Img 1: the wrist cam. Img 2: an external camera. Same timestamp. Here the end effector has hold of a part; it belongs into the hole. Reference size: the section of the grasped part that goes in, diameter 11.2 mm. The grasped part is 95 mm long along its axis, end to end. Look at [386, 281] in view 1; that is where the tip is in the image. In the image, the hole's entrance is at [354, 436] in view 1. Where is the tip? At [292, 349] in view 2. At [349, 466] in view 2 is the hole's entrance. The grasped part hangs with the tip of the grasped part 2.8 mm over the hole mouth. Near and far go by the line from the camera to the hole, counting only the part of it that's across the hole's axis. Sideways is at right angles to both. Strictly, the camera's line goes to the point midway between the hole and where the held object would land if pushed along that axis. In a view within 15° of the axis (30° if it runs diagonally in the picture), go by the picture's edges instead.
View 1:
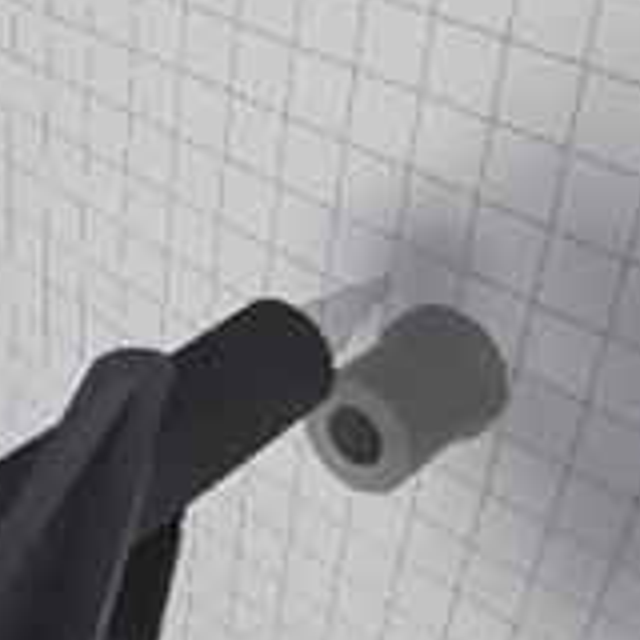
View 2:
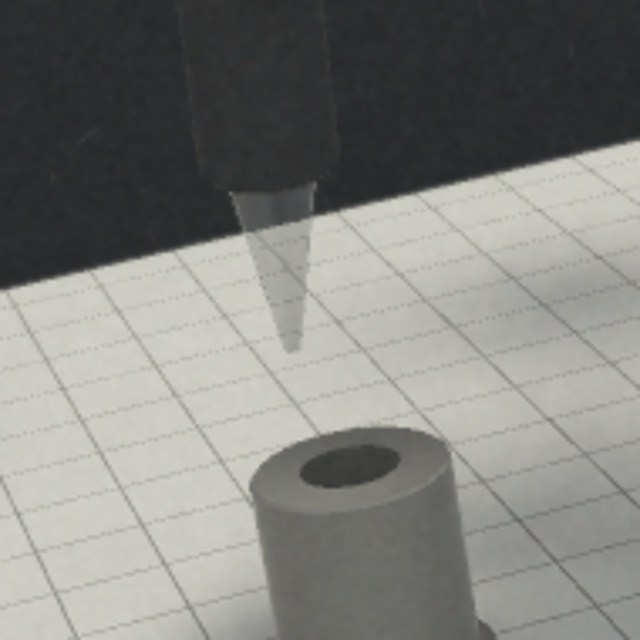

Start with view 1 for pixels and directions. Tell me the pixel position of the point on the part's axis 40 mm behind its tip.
[214, 403]
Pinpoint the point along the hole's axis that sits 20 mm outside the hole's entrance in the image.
[280, 488]
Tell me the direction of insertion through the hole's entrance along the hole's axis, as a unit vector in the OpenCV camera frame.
[0.62, -0.21, 0.75]
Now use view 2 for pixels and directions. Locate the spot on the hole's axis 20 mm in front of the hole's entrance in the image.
[322, 305]
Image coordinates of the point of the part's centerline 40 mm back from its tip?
[255, 48]
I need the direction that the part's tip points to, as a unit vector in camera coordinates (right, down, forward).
[0.09, 0.92, 0.37]
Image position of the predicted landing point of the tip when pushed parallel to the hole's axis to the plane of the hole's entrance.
[296, 369]
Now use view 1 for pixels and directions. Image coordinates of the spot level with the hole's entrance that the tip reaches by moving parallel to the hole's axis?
[396, 275]
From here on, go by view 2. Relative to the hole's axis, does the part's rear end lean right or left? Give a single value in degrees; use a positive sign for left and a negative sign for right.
-3
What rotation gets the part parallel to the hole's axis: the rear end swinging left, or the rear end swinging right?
Left
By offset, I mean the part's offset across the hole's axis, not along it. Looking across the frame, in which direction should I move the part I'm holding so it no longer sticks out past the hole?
To the right.
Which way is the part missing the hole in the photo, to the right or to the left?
It's missing it to the left.
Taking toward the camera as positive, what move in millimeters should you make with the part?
34.2 mm
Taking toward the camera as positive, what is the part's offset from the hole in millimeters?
-34.2 mm
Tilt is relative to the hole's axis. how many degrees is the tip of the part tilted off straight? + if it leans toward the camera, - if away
-3°
